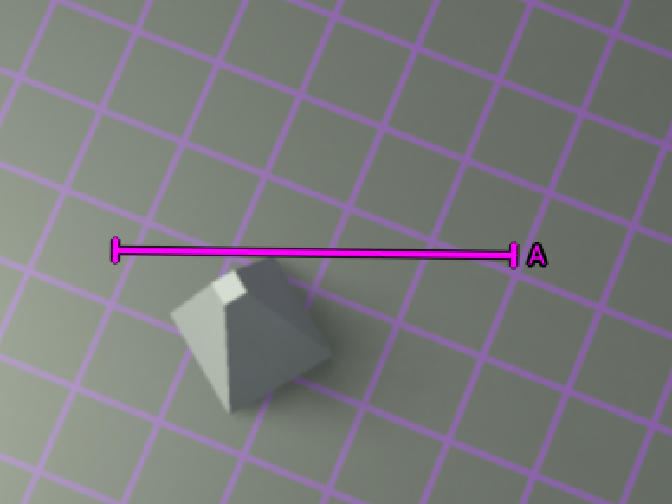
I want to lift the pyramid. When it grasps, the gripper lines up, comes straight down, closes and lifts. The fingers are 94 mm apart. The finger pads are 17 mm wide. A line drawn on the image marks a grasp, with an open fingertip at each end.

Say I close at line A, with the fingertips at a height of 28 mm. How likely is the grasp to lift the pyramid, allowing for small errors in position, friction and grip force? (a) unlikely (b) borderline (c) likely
a
